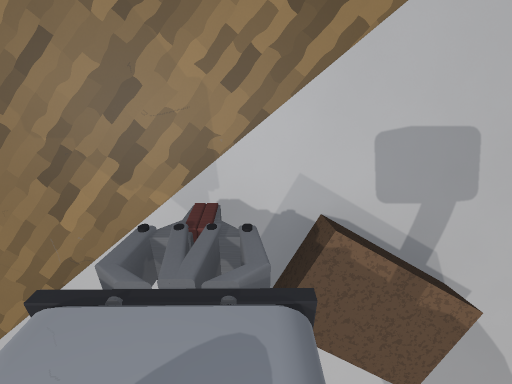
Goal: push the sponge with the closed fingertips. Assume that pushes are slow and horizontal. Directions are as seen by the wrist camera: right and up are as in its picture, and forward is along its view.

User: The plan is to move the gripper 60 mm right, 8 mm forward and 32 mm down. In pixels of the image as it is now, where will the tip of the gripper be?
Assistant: (314, 276)

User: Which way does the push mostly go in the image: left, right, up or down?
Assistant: right

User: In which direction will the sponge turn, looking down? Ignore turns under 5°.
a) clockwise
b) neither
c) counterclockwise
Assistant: b
